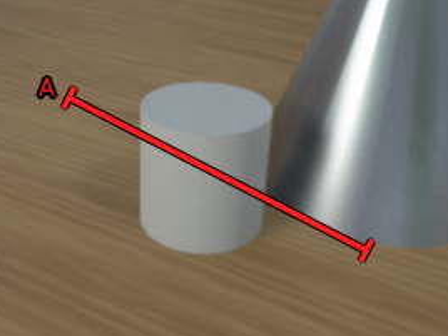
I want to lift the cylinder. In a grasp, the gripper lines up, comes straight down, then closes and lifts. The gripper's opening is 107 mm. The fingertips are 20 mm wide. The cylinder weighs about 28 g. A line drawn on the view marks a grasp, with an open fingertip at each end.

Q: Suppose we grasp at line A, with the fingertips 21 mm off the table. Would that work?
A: Yes.
